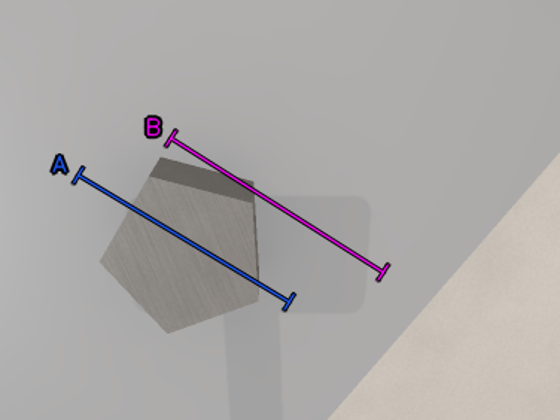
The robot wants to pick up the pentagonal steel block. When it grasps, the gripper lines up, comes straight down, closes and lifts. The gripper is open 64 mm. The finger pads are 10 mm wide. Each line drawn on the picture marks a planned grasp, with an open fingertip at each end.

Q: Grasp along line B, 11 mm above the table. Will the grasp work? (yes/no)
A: no
